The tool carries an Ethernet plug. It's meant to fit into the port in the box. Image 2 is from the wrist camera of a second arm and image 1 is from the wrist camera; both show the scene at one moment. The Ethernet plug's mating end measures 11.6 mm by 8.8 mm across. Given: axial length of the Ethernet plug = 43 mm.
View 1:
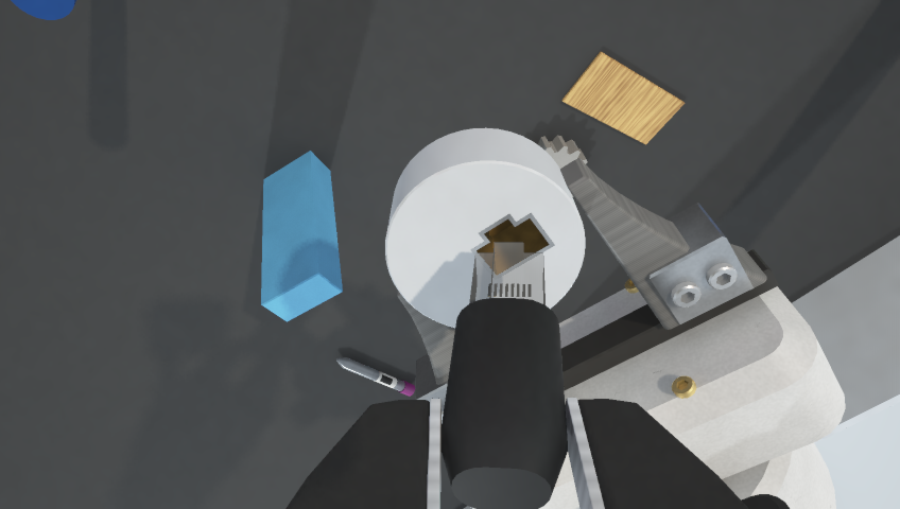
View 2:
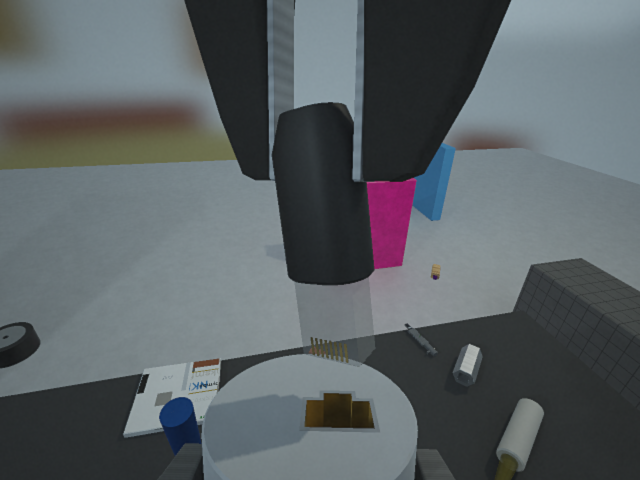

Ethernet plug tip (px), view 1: [509, 267]
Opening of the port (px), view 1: [512, 247]
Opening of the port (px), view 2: [338, 413]
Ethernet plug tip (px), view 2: [339, 352]
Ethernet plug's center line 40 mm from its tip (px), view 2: [314, 129]
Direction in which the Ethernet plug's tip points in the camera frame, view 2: [0.11, 0.98, 0.16]
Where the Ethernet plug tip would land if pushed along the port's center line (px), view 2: [338, 403]
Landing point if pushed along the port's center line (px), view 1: [504, 237]
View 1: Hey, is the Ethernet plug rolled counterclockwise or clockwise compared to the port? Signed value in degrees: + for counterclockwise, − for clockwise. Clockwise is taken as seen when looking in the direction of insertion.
-32.0
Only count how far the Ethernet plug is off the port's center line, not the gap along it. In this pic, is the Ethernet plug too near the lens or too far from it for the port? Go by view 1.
Too near
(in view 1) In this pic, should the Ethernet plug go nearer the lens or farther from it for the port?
Farther
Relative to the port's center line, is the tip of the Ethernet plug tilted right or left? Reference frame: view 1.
Right
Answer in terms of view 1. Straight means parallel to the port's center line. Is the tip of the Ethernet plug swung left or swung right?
It's swung right.
